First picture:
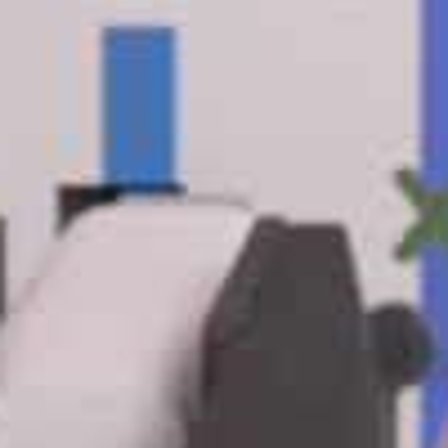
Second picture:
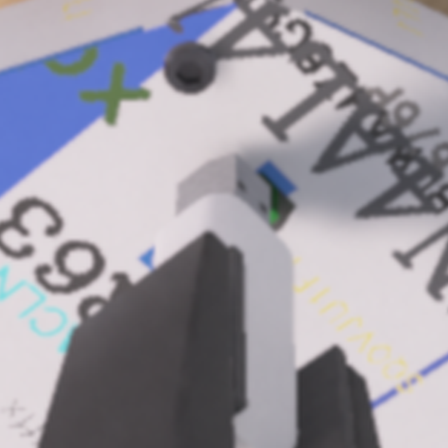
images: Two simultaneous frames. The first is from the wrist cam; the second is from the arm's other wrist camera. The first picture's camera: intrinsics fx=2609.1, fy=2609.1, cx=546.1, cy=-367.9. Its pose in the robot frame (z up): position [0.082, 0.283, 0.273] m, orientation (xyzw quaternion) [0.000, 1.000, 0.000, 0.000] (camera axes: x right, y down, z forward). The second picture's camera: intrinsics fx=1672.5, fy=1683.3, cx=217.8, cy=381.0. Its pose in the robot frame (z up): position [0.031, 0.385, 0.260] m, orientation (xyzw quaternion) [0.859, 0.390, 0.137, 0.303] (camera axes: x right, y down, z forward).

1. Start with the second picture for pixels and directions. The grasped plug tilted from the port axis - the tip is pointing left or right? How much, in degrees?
1.5 degrees right
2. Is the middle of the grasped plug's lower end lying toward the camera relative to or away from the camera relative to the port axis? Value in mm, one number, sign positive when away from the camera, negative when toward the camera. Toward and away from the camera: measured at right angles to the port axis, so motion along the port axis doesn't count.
-4
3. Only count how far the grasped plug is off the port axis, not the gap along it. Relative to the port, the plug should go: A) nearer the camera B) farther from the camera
B
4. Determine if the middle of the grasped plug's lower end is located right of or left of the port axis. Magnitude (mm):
3 mm left
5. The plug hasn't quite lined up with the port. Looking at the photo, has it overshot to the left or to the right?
It has overshot to the left.
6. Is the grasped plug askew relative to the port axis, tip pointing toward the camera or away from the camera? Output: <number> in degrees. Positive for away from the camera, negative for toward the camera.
+1.0
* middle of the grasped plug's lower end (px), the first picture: [187, 251]
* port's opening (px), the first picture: [121, 243]
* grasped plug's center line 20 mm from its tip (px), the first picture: [149, 332]
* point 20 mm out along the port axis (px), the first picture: [63, 326]
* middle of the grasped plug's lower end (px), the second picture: [227, 188]
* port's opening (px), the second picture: [253, 208]
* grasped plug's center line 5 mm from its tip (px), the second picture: [226, 213]
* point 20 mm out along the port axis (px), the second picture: [256, 318]
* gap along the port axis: 1 mm
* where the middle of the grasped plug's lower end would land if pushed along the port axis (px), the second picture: [227, 181]
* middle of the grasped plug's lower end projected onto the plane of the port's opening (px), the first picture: [190, 245]
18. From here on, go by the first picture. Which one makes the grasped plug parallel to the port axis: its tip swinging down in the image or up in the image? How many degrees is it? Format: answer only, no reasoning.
0.5 degrees up
